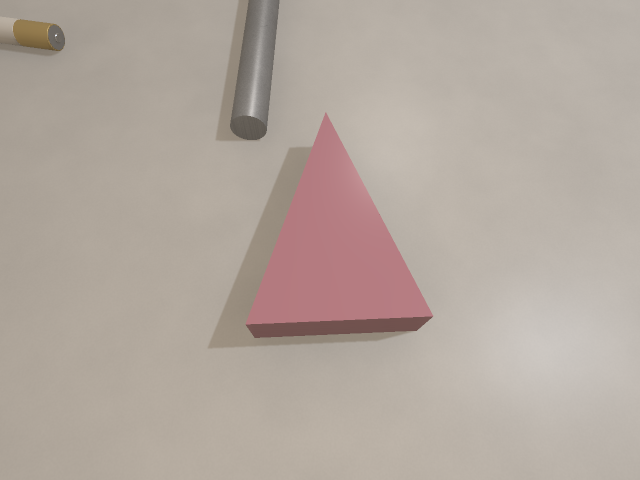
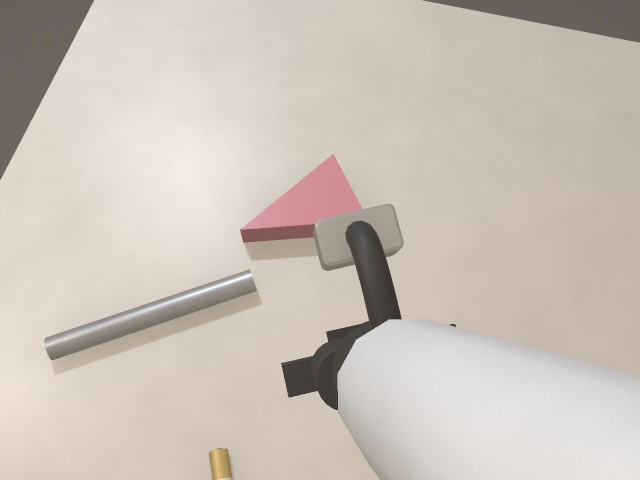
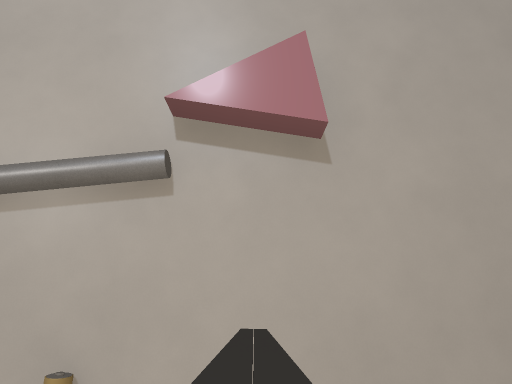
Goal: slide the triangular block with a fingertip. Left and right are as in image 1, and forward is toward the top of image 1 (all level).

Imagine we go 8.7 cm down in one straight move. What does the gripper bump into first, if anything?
Nothing
